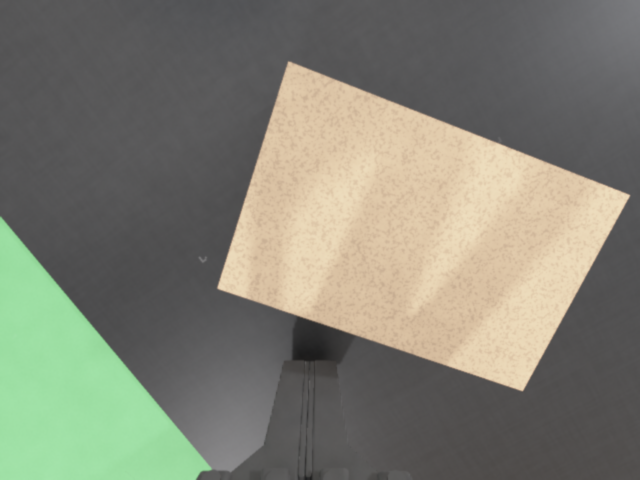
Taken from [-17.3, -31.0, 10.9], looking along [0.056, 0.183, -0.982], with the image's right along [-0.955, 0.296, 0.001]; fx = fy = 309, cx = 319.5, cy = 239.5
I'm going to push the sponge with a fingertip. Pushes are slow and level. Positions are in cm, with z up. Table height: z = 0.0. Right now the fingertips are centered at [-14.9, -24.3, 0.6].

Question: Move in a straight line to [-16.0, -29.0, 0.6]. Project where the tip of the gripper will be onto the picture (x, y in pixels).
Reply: [301, 246]

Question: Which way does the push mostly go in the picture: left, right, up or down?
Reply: up

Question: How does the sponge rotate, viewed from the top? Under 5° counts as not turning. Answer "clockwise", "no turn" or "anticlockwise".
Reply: clockwise

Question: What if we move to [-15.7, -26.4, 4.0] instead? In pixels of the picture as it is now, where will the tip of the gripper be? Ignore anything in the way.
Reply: [312, 378]
